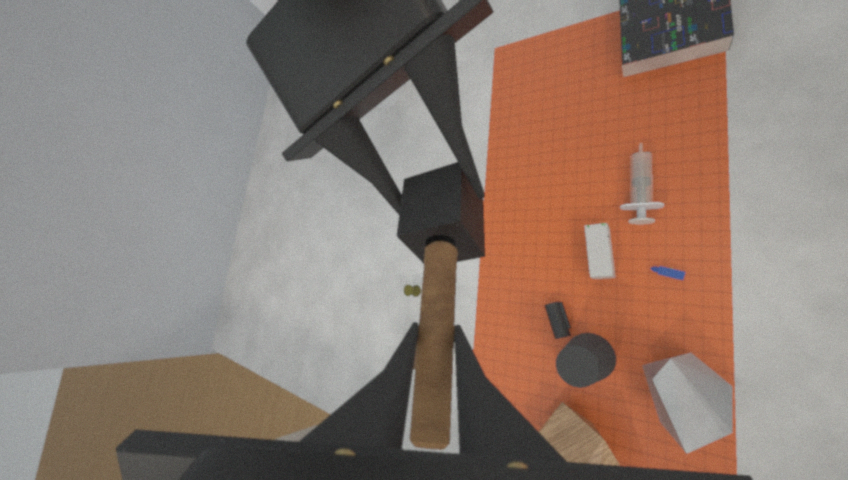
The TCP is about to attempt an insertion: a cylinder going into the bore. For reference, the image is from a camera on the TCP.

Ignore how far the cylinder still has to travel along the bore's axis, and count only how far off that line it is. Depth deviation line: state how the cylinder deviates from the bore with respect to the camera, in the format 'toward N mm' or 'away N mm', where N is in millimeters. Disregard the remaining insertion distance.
toward 7.4 mm
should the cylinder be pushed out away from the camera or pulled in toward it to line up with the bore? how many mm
pushed out away from the camera, 7.4 mm
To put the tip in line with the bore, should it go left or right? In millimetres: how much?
Left, 0.6 mm
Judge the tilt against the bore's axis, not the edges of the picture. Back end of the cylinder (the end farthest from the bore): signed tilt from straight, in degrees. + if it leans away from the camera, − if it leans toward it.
6.9°
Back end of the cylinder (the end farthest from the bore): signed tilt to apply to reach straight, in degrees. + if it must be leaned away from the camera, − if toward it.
-6.9°
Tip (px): [441, 246]
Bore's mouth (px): [440, 243]
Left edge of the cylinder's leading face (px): [429, 246]
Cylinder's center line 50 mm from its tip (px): [434, 359]
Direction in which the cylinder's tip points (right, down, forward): [0.08, -0.89, 0.45]
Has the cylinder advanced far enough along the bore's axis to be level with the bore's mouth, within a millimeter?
No
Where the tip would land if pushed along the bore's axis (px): [441, 234]
